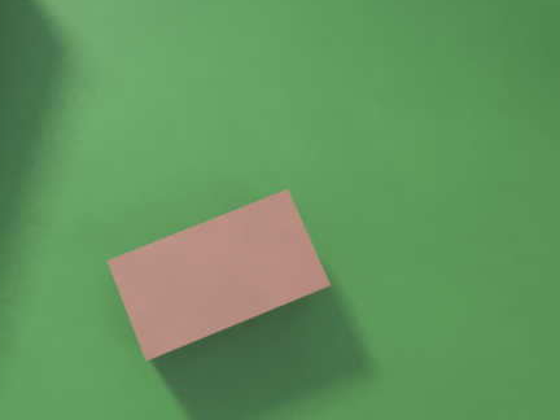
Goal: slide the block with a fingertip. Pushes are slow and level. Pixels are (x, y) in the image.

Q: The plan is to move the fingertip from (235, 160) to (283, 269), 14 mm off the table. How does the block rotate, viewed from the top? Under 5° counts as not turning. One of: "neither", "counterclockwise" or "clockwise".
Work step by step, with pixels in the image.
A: In the image, it goes mostly down.
The center of mass is at (215, 276).
The push's line passes right of the center of mass.
Pushing down, right of the center of mass, turns it clockwise.
Answer: clockwise
